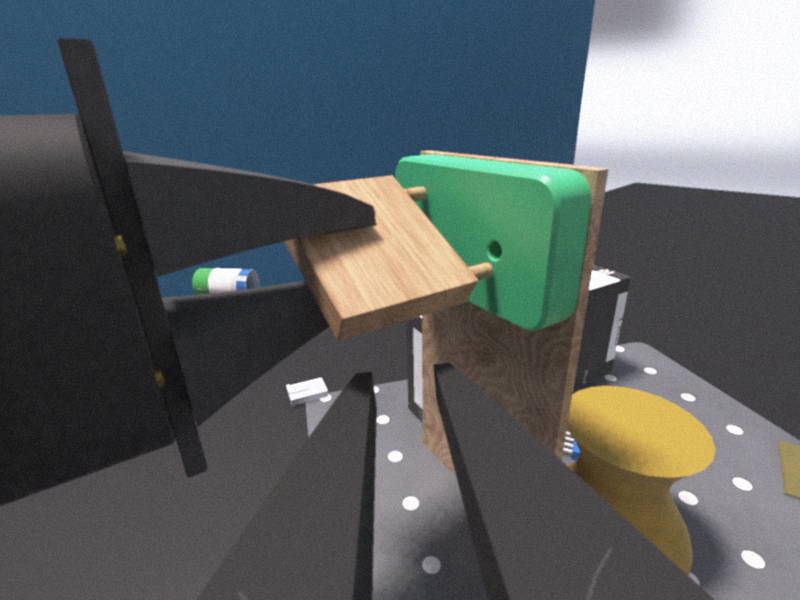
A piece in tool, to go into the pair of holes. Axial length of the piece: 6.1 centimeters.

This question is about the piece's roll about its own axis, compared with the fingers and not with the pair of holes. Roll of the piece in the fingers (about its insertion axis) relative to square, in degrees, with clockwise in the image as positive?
28°
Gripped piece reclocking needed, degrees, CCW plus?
+28°
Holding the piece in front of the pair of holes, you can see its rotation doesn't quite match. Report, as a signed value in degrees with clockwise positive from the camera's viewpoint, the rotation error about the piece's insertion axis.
+28 degrees
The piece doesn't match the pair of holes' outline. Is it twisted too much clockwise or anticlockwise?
clockwise
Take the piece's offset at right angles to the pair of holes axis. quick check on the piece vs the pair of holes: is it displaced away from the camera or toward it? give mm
toward the camera, 2.1 mm
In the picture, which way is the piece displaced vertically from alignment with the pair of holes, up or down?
Up
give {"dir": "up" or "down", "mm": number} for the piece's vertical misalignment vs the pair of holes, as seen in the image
{"dir": "up", "mm": 2.7}
